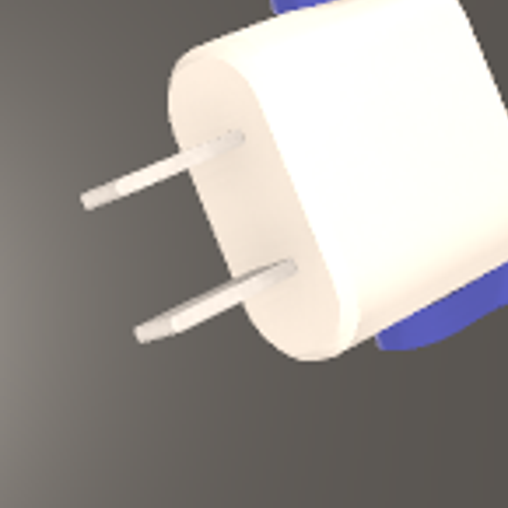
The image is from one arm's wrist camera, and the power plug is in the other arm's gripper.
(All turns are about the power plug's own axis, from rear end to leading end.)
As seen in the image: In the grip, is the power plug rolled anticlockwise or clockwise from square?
Anticlockwise
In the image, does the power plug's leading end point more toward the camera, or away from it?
Toward
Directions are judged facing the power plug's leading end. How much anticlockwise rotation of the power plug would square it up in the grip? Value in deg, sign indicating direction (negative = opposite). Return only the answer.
-9.1
